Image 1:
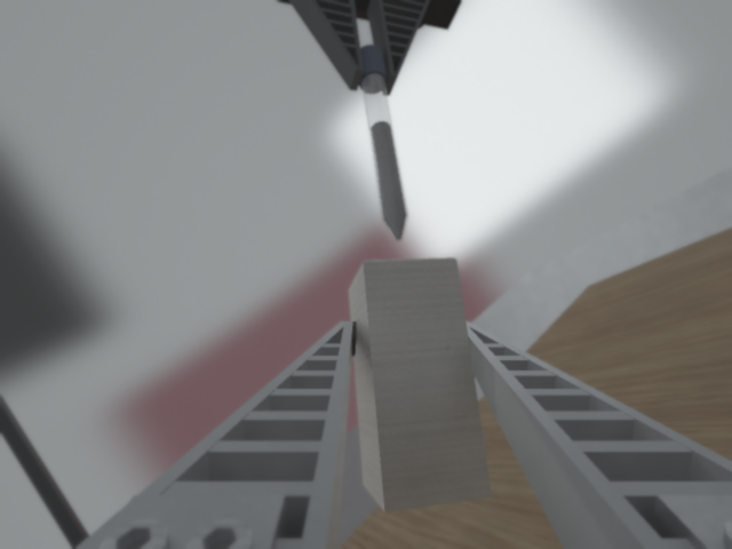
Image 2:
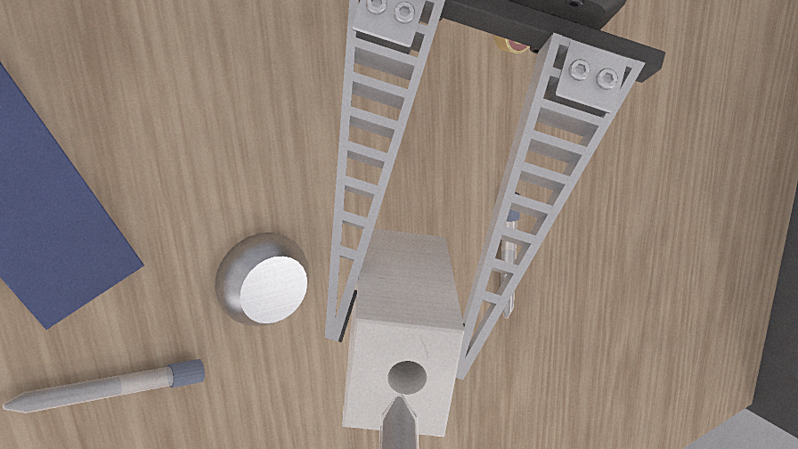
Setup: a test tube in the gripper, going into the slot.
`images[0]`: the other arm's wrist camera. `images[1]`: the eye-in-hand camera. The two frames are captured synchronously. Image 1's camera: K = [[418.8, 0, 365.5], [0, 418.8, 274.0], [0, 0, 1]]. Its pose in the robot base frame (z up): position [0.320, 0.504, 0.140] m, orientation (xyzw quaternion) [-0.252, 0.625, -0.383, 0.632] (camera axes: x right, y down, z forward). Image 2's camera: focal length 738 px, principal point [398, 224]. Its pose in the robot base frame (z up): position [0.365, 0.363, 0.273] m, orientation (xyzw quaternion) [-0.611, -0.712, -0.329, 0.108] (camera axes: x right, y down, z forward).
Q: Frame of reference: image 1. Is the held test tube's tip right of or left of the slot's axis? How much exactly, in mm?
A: Right, 3 mm
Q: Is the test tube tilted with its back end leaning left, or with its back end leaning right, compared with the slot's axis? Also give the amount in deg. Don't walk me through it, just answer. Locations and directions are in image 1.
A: Left, 2.4 deg
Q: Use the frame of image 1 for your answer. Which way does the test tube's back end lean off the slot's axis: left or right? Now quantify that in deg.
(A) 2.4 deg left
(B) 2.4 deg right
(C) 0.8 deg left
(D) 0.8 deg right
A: A
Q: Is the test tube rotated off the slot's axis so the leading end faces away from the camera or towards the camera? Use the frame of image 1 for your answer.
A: Towards
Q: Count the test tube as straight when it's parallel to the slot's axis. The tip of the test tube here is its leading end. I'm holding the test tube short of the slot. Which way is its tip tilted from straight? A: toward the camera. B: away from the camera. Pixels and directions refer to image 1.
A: A
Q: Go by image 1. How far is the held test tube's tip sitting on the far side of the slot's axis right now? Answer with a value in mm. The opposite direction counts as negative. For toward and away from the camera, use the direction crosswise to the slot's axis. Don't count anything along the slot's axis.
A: 0
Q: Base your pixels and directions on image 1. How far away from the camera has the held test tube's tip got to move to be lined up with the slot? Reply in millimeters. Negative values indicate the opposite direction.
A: 0
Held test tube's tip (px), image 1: [398, 240]
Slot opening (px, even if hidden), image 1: [394, 273]
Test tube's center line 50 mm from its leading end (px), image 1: [379, 119]
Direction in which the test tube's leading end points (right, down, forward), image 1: [0.11, 0.91, -0.40]
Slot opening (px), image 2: [407, 377]
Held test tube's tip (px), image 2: [399, 397]
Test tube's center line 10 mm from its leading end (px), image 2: [399, 428]
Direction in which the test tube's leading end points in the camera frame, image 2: [0.00, -0.49, 0.87]
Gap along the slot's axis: 10 mm
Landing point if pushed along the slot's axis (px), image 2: [398, 373]
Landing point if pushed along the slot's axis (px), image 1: [402, 271]
